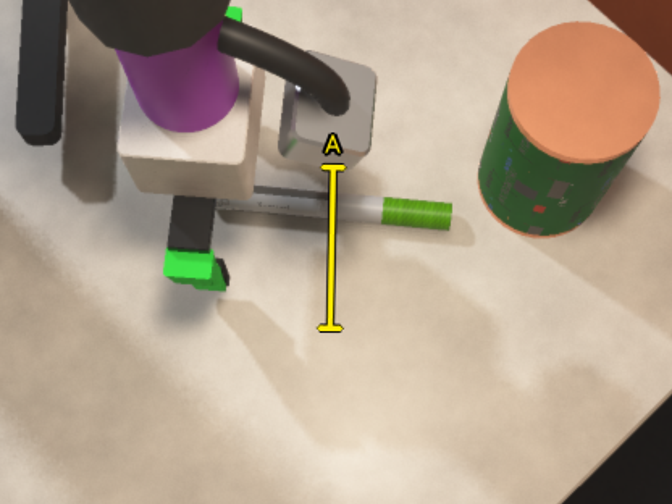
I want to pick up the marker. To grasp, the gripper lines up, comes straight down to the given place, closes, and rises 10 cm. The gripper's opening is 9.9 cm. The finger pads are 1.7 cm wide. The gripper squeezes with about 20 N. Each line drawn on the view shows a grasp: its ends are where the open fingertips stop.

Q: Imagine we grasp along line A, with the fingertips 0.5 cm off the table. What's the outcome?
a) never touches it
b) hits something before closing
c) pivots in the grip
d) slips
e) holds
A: e
